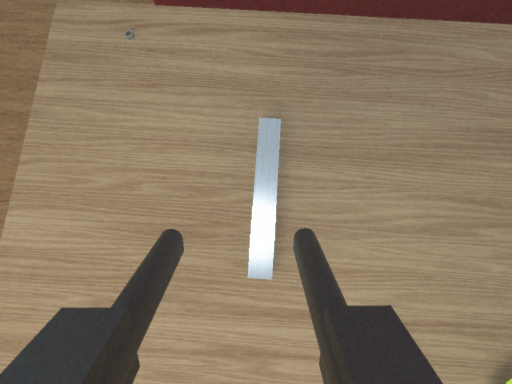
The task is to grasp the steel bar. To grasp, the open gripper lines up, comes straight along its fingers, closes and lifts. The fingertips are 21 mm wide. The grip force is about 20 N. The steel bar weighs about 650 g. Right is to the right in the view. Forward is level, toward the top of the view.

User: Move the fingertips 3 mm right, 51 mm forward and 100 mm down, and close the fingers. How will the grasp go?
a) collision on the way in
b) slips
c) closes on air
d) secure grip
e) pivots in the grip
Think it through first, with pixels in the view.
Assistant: Open fingertips: [214, 192] and [280, 192]
Their height above the table: 12 mm
Way in: clear.
The fingers overlap it by 17 mm from their tips.
Width at the pads: 23 mm
Once gripped, the pads press on it head-on.
Weight: about 650 g
Center of mass: [264, 195]
The pads can hold that.
Answer: d

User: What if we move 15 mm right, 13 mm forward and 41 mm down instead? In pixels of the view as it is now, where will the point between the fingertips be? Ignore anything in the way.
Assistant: [260, 226]

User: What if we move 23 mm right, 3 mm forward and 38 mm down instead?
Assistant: [271, 239]

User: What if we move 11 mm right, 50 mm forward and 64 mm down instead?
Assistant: [255, 186]

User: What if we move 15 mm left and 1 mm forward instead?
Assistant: [214, 241]

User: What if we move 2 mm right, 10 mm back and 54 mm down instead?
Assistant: [244, 254]

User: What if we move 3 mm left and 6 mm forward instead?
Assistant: [233, 234]

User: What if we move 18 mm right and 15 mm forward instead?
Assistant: [266, 218]

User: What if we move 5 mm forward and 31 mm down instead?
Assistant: [241, 235]
